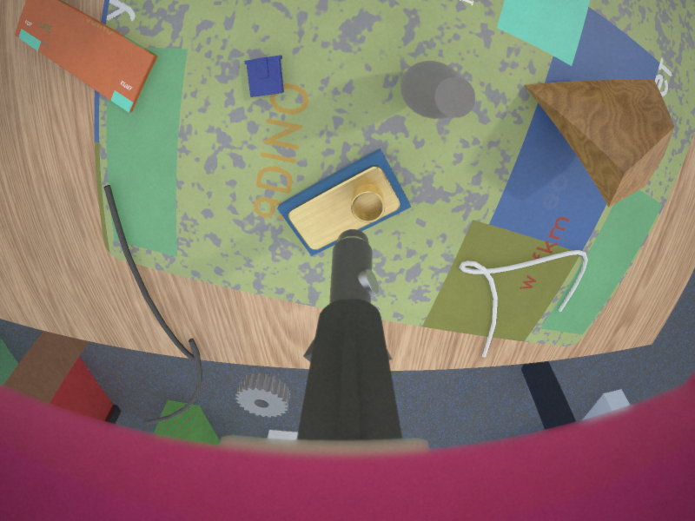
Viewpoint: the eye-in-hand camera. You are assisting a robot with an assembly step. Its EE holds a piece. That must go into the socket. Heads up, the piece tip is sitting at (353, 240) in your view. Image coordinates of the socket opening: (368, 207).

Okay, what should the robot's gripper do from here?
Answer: Tilt the piece's back end 9° nearer to the camera, pivoting on its leading end. Move the piece 8.0 mm to the right and 6.4 mm nearer to the camera. Then slide it straight in.
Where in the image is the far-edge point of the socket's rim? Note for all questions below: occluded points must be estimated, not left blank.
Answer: (368, 220)
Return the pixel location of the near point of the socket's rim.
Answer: (367, 194)
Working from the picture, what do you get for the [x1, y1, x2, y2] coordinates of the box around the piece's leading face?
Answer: [338, 229, 367, 252]
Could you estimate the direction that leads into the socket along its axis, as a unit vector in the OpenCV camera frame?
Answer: [0.01, -0.52, 0.85]
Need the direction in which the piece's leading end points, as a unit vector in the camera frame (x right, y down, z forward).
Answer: [0.03, -0.65, 0.76]
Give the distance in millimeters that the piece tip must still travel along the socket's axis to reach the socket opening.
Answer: 23.7 mm
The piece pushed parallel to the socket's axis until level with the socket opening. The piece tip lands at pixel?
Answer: (353, 219)
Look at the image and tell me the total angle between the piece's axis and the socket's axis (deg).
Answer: 10°
